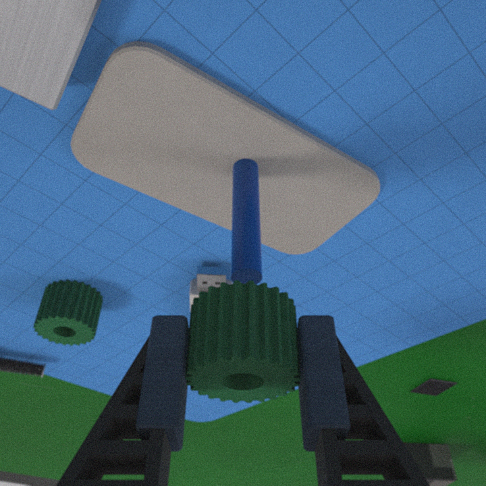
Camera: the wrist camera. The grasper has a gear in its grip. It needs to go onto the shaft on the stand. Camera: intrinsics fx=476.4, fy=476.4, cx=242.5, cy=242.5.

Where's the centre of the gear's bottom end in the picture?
(243, 309)

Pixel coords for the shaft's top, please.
(246, 277)

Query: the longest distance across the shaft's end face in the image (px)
31 px

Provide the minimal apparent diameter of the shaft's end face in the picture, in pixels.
18 px

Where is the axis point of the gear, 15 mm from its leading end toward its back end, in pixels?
(242, 366)

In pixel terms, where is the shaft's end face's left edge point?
(230, 277)

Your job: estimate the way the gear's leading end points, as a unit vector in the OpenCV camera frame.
[0.01, -0.78, 0.63]

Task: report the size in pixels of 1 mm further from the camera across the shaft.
2.2

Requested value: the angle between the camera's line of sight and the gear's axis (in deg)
59°

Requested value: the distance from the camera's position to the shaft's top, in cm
12.6 cm

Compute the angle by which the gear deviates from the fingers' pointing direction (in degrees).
4°

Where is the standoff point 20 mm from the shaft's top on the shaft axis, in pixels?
(247, 346)

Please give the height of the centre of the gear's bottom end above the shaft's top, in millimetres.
10.7 mm

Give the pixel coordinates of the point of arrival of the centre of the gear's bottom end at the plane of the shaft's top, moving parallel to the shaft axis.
(243, 274)

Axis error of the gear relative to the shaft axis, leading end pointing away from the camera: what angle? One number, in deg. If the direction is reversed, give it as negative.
-1

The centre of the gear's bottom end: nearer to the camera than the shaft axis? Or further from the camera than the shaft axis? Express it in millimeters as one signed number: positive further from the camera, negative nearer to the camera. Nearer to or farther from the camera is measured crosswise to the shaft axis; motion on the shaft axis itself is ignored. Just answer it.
-1.6

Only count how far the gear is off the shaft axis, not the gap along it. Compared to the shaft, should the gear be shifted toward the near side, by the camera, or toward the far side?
Toward the far side, 1.6 mm.
